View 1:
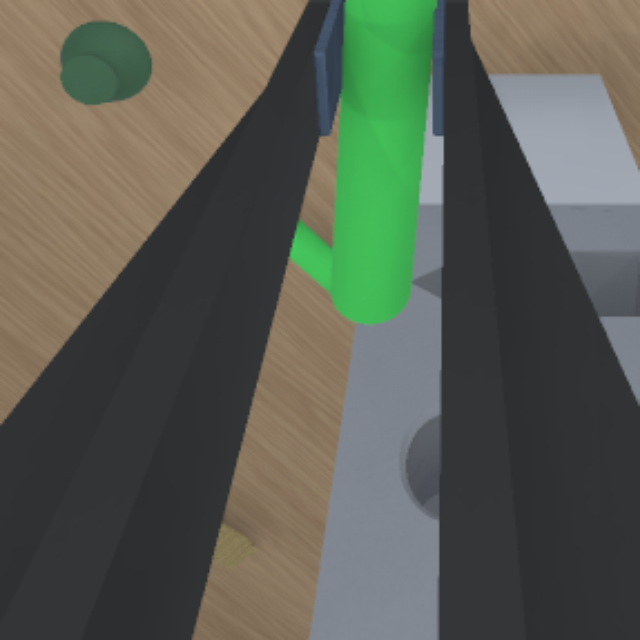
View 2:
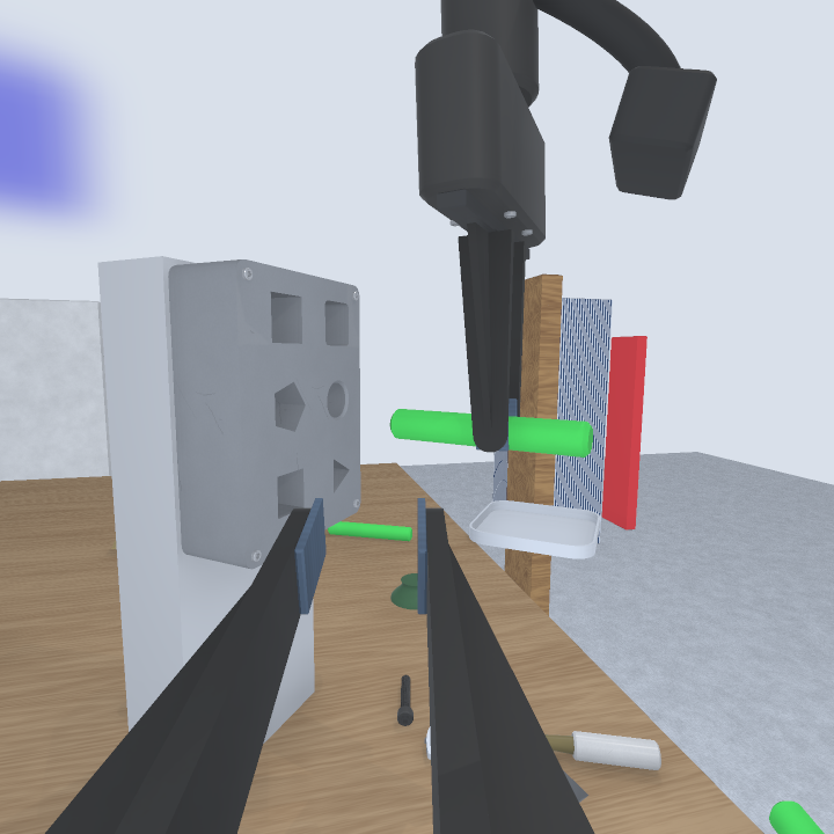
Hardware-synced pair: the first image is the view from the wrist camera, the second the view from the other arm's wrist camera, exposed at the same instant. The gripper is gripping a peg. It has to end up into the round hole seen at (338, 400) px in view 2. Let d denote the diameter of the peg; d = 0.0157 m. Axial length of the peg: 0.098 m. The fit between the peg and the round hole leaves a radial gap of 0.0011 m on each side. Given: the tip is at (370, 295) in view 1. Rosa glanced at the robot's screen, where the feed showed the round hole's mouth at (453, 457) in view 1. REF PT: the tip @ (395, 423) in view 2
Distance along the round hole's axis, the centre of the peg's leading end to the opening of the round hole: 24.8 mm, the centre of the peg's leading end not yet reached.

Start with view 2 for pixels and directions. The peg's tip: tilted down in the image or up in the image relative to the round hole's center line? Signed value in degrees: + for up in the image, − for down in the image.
0.6
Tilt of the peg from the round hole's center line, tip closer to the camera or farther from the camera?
Farther
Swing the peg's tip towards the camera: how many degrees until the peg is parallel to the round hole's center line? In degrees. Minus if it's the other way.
5.0
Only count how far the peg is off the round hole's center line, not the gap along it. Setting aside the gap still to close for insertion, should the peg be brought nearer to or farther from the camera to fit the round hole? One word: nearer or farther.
nearer
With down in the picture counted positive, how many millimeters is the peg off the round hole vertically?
10.1 mm
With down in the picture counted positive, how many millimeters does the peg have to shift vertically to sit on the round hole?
-10.1 mm
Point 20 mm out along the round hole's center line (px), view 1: (453, 376)
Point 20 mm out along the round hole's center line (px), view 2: (372, 402)
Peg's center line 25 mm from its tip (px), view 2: (438, 427)
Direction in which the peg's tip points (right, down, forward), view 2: [-0.87, -0.06, 0.48]
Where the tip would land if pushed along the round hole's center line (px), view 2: (354, 420)
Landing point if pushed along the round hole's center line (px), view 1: (374, 390)
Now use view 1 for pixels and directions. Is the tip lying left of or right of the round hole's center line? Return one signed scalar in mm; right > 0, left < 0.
-15.3
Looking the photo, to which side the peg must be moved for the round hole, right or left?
Right
